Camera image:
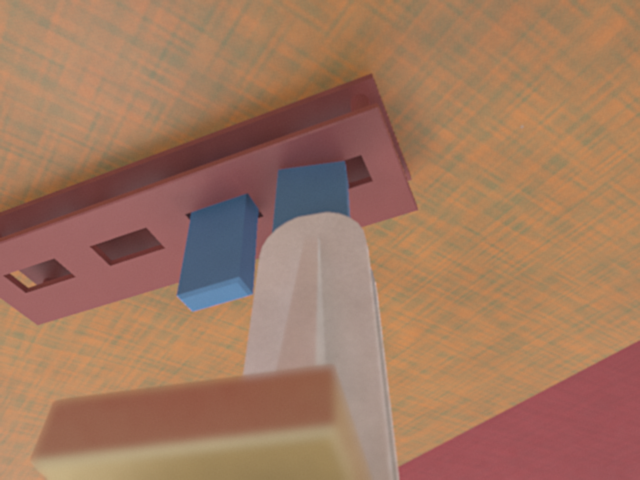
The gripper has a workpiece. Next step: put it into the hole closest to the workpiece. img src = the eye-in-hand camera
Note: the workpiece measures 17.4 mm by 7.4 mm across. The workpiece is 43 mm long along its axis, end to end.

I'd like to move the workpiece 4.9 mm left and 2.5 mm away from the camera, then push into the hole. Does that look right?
No. That move goes the wrong way. Tilt the workpiece's tail end 5.0 deg away from the camera, pivoting on its tip. Turn it 13.3 deg counterclockwise, as seen from its tail end. Move the workpiece 4.9 mm right and 2.5 mm away from the camera. Then push it straight in.
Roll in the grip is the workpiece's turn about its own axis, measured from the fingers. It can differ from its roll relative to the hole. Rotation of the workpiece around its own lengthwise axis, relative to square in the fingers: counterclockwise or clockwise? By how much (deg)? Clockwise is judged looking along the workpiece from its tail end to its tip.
clockwise, 3.3 deg
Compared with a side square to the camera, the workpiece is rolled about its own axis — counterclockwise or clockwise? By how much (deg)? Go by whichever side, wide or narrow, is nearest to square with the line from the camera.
counterclockwise, 10.1 deg
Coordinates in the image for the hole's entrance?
x=332, y=179
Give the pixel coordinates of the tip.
x=313, y=175
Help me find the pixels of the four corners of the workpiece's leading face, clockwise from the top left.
x=282, y=170, x=341, y=162, x=344, y=179, x=286, y=187
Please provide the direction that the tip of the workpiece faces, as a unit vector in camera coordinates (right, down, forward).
[0.00, -0.67, 0.75]
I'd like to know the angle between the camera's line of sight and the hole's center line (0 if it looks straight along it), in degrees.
40.7 deg
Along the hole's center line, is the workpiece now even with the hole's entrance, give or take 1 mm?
yes
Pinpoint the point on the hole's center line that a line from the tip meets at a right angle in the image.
x=332, y=181
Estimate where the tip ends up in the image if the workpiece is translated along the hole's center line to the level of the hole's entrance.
x=313, y=173
